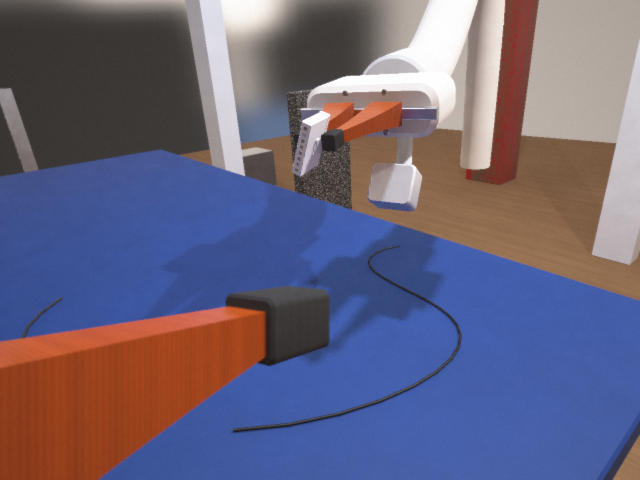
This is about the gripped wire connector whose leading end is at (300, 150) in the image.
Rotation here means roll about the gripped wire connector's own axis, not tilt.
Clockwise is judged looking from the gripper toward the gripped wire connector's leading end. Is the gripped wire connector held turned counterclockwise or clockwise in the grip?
counterclockwise
